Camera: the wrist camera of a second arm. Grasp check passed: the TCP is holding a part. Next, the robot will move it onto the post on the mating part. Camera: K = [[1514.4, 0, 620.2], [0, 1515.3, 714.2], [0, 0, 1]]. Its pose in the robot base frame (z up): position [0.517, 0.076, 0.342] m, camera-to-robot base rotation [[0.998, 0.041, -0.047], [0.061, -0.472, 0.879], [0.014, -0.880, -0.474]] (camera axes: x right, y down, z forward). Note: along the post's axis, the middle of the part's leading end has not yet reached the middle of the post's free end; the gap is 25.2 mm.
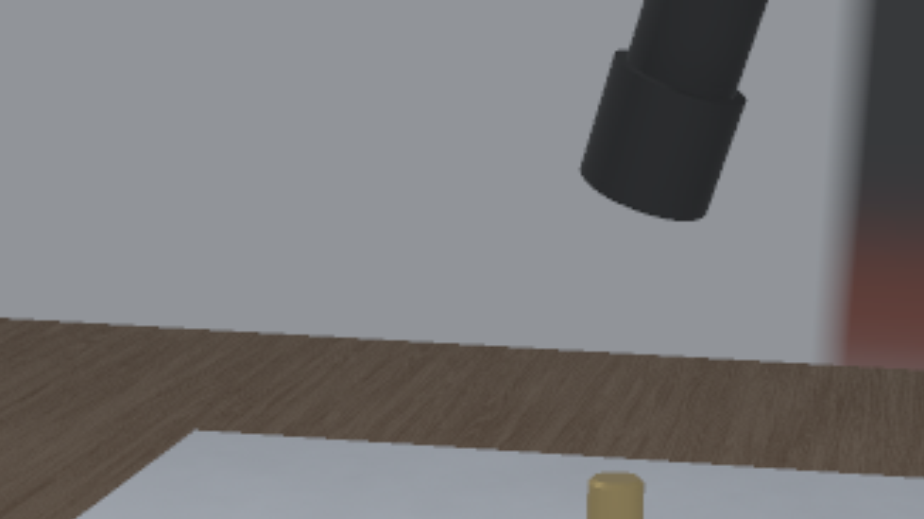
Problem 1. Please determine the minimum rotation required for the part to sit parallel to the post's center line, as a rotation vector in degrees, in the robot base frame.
[-11, -17, 1]
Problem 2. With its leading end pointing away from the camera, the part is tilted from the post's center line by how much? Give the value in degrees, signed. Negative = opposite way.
12
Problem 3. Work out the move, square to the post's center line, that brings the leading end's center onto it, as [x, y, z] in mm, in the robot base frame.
[-1.8, -0.4, 0.0]
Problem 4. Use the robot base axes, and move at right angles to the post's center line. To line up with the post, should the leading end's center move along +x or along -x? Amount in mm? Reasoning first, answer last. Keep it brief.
Move right ≈ -1.9 mm, along [1.00, 0.05, -0.01]
Move farther from the camera ≈ -0.3 mm, along [-0.05, 1.00, -0.08]
x: -1.9 × 1.0 + -0.3 × -0.05 = -1.9 mm
So: 1.9 mm -x
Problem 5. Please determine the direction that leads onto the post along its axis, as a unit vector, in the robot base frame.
[0.00, -0.08, -1.00]
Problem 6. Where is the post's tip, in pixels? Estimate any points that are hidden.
(616, 477)
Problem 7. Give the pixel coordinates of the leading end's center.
(642, 193)
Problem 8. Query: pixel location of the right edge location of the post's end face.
(639, 478)
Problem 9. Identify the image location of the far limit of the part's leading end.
(646, 175)
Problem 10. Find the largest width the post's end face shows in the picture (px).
47
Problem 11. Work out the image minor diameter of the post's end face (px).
12
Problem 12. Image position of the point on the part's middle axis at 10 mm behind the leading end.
(680, 77)
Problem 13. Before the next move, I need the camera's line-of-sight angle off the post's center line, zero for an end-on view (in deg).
75
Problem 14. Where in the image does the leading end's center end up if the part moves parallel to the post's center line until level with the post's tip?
(635, 477)
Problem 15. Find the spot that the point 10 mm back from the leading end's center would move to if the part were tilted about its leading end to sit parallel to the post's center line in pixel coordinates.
(645, 68)
